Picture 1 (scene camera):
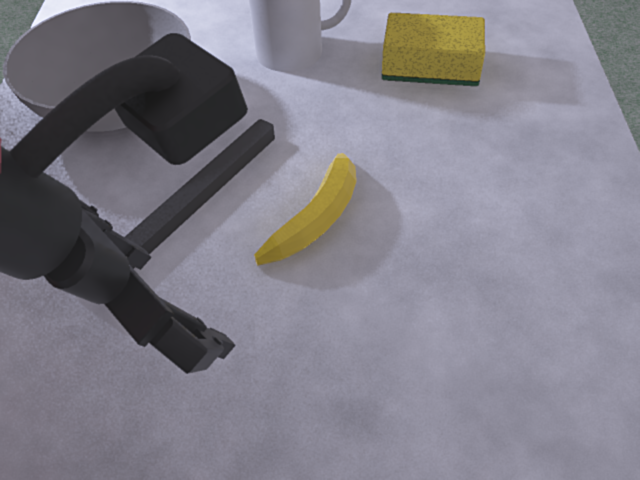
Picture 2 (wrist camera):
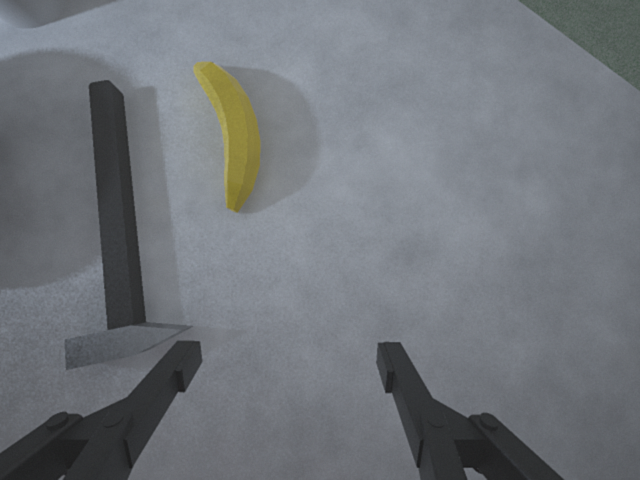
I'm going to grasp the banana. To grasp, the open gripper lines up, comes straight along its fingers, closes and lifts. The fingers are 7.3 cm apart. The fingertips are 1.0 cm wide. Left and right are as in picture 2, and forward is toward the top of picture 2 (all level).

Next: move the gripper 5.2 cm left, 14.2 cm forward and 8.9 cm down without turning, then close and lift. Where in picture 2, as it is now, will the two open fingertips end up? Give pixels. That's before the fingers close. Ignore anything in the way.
[193, 143] and [283, 145]

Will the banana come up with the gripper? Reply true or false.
true

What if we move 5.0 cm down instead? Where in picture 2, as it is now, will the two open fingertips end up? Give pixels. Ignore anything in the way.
[234, 333] and [357, 333]

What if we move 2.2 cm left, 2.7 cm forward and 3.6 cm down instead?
[191, 285] and [322, 286]

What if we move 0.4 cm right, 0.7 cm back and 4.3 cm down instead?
[239, 346] and [368, 347]

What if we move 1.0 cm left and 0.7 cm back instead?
[176, 369] and [353, 370]

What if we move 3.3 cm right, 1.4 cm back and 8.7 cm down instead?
[295, 344] and [396, 345]

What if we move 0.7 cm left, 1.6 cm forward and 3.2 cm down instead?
[214, 306] and [349, 307]

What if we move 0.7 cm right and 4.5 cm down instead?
[245, 333] and [372, 334]
